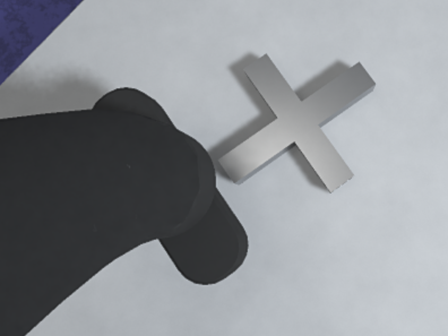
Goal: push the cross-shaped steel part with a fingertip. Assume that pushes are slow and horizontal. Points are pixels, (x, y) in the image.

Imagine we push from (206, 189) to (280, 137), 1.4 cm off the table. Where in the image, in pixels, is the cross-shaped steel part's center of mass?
(298, 124)

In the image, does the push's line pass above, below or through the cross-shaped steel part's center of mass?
Through it

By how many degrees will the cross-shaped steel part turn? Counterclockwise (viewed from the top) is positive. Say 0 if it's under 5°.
0
